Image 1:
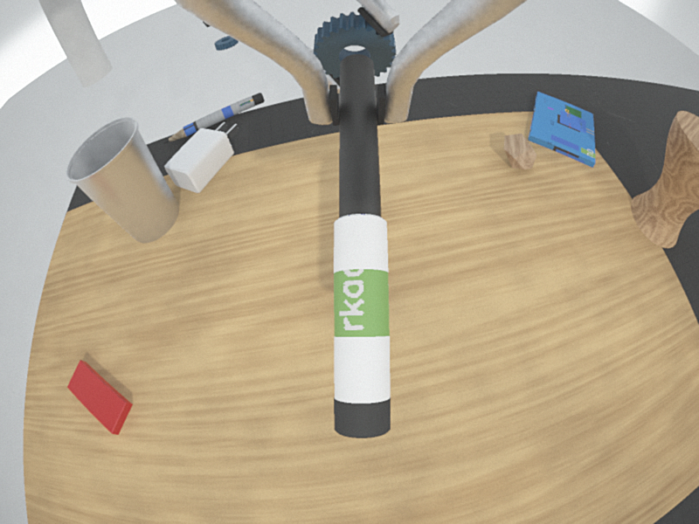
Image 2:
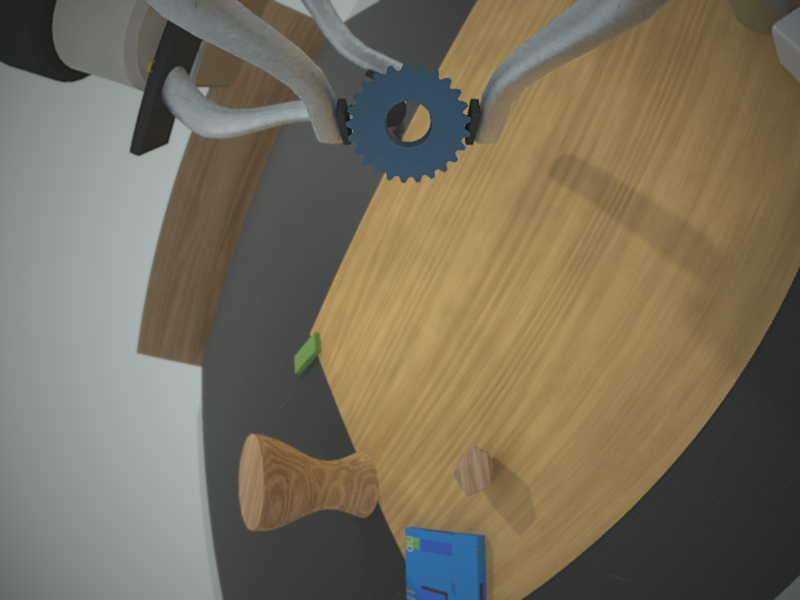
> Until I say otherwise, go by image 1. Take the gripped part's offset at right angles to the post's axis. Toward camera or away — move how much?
6 mm toward the camera.

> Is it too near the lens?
No

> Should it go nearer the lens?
Yes

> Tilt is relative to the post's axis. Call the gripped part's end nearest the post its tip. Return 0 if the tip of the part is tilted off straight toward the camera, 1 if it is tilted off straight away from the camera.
1

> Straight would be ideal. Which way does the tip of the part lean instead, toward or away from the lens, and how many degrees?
Away from the lens, 2°

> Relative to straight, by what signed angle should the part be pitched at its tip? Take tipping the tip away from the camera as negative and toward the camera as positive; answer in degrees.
+2°

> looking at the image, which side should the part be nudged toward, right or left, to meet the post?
right

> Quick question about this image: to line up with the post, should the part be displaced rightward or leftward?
It should be displaced rightward.

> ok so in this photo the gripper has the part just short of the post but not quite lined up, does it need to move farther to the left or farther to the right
farther to the right
